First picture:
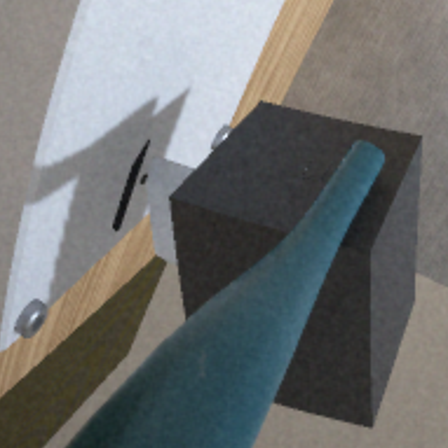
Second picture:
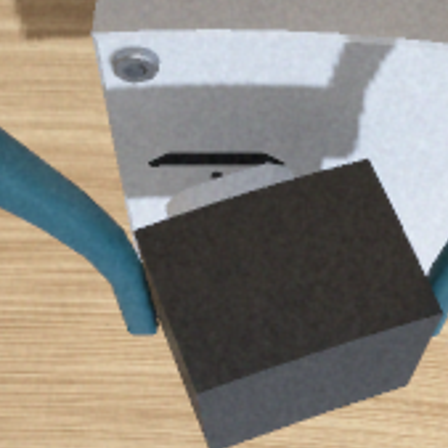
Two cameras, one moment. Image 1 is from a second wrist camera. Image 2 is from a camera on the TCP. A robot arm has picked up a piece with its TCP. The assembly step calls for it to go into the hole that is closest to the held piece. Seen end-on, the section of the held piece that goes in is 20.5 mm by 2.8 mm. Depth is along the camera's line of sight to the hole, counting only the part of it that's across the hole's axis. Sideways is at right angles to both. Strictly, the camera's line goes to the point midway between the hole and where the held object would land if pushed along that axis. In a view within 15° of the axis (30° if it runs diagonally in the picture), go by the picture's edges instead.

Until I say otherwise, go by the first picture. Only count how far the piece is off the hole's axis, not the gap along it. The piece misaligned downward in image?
Yes
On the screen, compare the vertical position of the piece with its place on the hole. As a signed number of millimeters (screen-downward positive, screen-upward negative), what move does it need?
-1 mm
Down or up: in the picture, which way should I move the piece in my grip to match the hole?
up
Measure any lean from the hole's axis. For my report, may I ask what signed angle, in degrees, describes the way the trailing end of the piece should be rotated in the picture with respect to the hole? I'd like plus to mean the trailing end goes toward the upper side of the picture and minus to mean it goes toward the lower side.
-15°
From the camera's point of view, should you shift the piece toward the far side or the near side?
The far side
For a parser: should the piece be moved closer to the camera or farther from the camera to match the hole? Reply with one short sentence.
It should be moved farther from the camera.
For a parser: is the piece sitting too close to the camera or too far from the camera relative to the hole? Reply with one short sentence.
It is too close to the camera.
